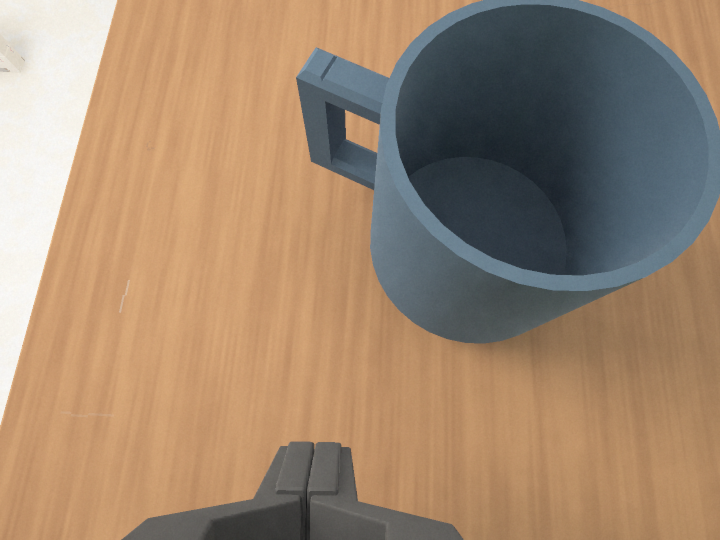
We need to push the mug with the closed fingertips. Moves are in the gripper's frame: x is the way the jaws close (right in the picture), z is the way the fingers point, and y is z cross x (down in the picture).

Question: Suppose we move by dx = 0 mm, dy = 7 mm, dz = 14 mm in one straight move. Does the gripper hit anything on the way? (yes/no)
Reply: no
